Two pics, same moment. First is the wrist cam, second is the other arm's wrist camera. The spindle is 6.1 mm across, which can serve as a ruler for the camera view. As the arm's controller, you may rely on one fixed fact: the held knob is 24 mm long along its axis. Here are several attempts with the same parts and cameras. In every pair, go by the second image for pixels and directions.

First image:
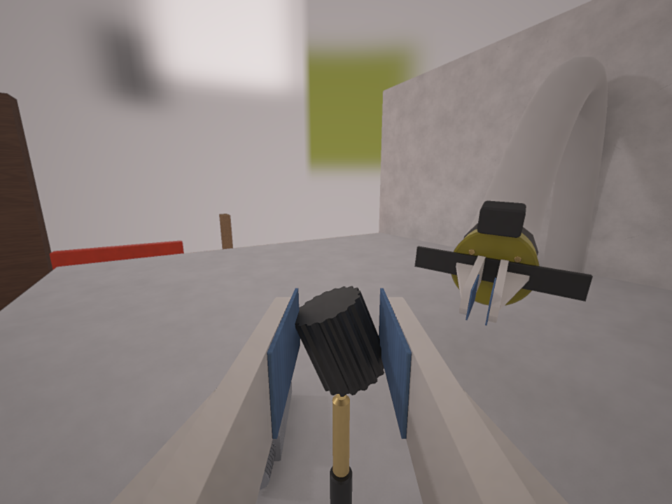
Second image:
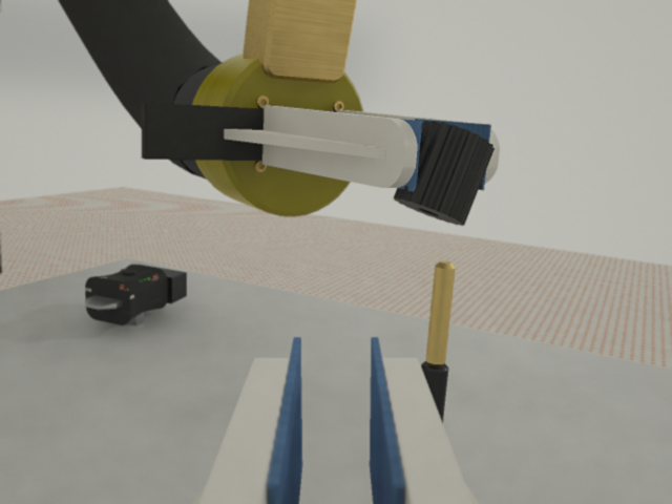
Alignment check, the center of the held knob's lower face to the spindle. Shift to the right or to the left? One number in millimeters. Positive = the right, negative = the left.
6.3

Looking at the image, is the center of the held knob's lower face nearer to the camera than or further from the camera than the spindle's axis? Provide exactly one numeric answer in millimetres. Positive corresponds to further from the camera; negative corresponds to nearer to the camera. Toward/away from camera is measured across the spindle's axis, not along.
0.9

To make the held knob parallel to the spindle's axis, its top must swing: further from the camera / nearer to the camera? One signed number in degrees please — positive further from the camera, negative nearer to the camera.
-15

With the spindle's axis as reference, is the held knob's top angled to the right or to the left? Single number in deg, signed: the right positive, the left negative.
16

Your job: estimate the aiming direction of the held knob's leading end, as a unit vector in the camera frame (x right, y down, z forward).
[-0.37, 0.93, 0.01]

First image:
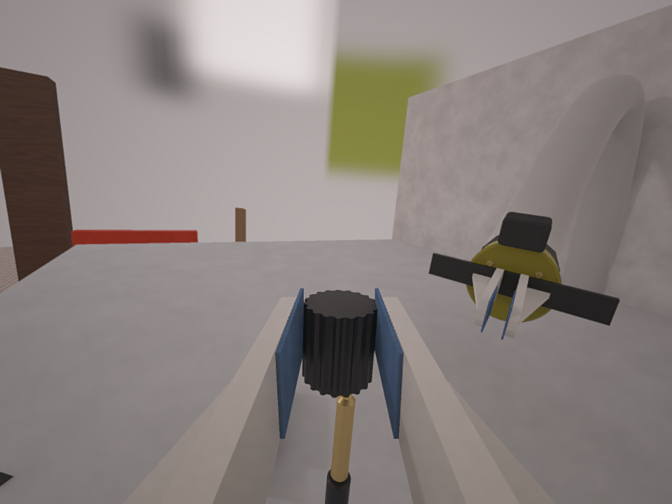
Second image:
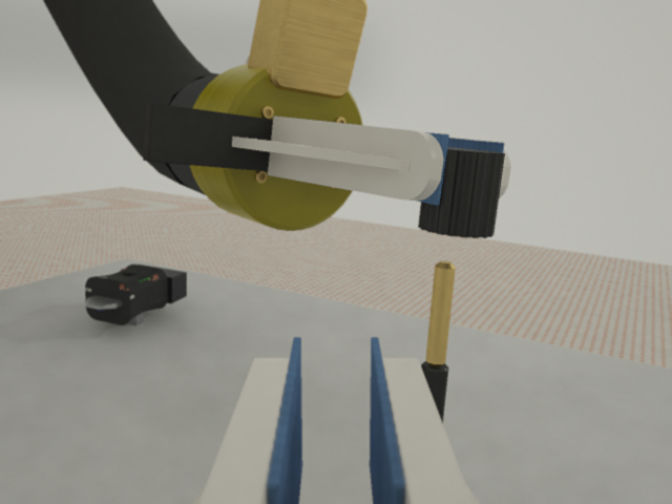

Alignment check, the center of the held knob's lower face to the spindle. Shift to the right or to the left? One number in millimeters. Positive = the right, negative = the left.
-1.9

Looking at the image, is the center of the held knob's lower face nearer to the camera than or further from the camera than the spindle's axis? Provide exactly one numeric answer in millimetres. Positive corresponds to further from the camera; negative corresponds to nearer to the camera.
3.4

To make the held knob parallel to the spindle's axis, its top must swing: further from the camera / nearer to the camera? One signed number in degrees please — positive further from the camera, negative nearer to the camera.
-1

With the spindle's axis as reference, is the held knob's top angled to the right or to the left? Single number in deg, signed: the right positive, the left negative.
1

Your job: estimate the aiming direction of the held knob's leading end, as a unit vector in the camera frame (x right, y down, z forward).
[-0.08, 0.97, 0.21]

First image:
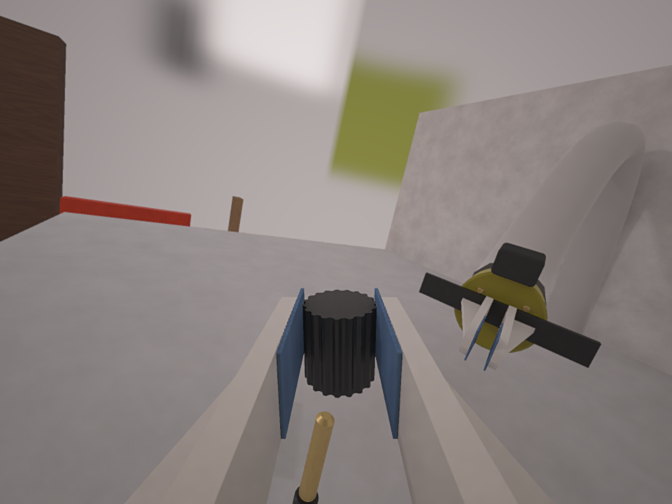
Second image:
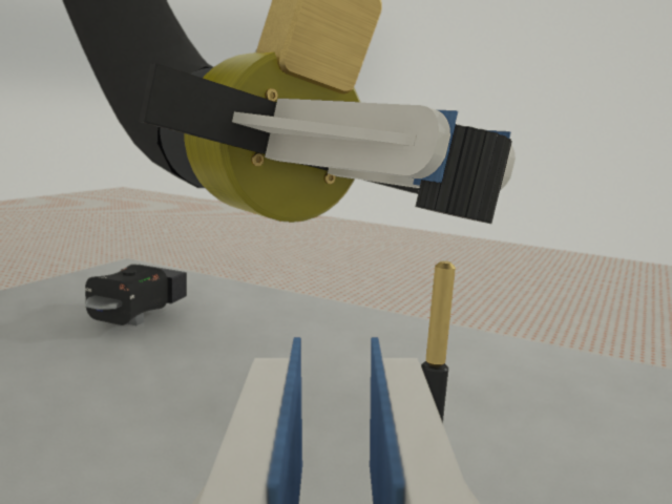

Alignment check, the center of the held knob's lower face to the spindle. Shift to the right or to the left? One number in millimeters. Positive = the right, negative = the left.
-0.7

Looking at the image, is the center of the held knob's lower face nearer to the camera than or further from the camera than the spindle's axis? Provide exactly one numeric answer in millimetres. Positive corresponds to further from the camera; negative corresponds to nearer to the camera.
-2.4

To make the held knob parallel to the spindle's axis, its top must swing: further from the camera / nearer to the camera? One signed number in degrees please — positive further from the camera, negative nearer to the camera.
-10

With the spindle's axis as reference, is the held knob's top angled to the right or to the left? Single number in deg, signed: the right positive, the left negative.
8

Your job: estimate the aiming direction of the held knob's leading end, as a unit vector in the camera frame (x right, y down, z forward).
[-0.22, 0.97, 0.08]

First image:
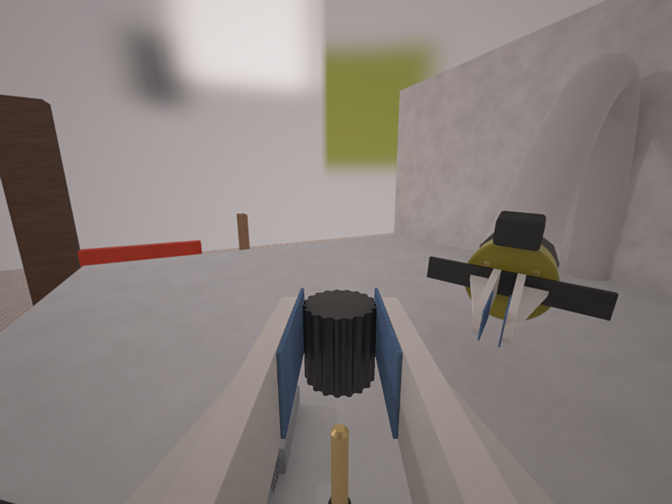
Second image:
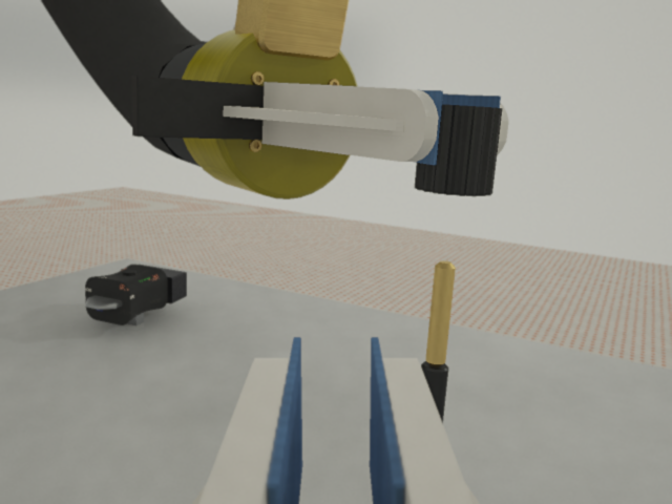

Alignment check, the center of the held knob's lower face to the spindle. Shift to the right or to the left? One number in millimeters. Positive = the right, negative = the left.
0.0

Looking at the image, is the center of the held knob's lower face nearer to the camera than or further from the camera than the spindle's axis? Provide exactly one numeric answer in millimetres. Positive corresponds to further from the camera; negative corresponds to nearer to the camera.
0.0

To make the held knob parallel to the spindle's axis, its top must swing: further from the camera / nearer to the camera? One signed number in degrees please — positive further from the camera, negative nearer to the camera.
0

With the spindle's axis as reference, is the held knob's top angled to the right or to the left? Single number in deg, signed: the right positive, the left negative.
0

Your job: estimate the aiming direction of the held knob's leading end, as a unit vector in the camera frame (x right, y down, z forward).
[-0.06, 0.97, 0.22]
